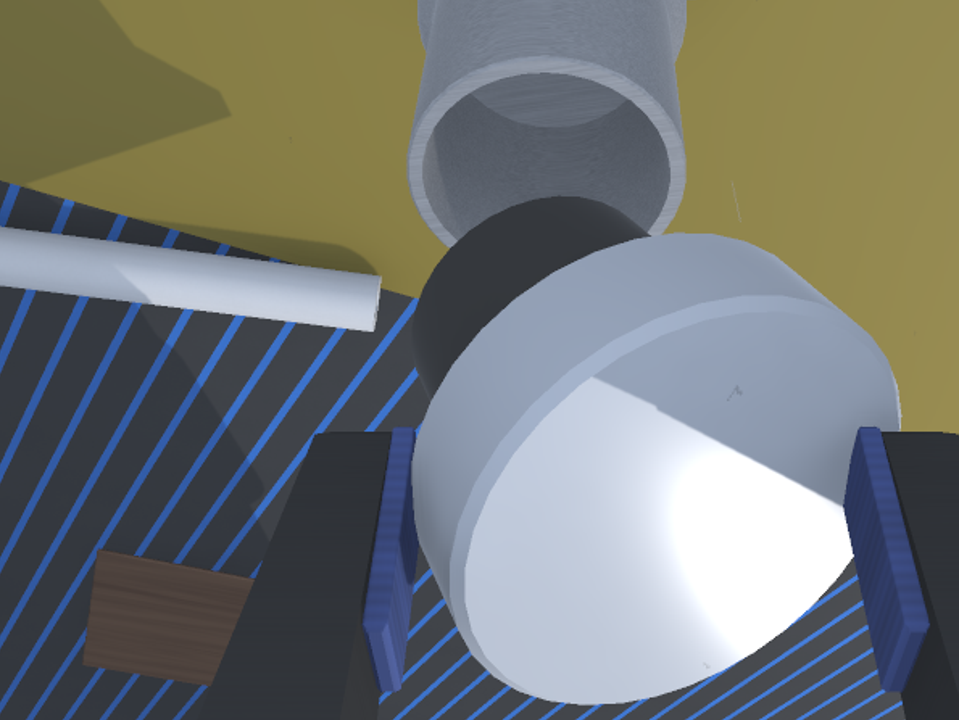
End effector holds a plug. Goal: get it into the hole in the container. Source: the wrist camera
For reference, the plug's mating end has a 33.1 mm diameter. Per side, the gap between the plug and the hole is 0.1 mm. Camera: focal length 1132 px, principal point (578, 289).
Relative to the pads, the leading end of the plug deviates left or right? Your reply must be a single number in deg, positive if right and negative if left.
-24
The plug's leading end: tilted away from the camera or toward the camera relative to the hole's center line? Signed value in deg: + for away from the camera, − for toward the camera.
12
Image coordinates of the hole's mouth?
(546, 179)
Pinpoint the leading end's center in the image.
(540, 318)
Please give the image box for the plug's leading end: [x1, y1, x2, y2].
[412, 196, 660, 428]
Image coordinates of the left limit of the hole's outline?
(422, 175)
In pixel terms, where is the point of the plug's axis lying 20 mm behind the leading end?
(613, 414)
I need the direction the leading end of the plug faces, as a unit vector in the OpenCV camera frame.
[-0.40, -0.48, 0.78]
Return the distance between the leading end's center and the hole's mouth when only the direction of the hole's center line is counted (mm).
26.9
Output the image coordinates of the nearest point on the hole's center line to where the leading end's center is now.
(541, 318)
